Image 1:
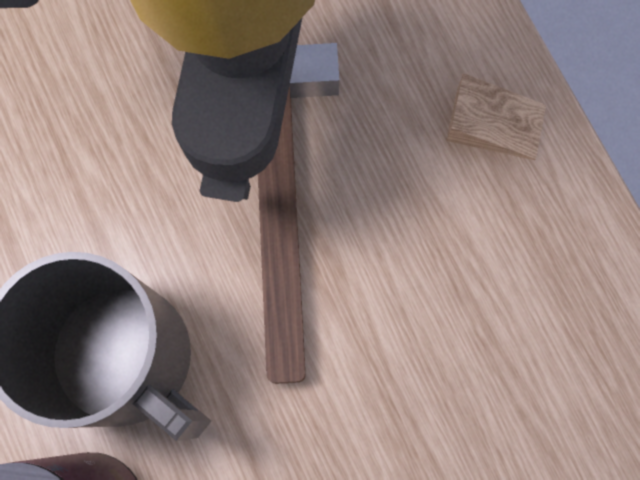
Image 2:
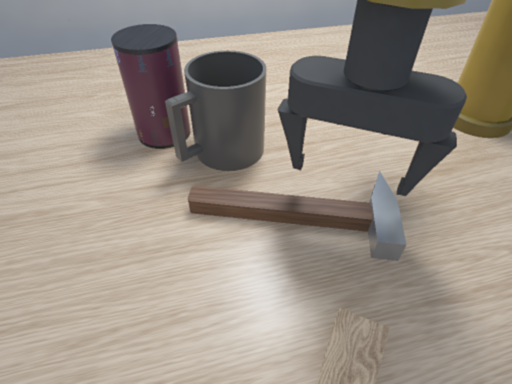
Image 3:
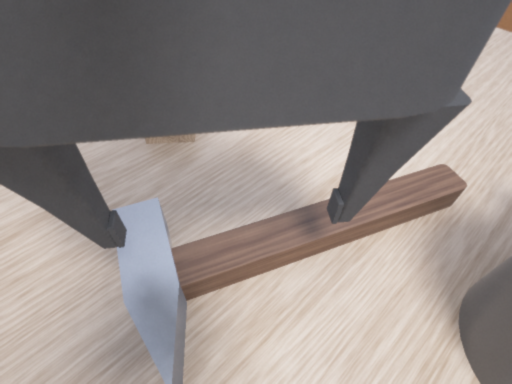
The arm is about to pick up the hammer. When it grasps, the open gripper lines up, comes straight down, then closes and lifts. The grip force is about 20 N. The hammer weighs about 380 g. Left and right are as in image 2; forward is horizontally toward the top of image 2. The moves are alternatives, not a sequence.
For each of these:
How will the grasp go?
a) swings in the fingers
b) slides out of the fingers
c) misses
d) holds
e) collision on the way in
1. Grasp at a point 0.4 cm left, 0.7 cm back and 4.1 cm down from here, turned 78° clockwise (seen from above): d
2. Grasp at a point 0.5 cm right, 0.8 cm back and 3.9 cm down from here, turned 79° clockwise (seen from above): d
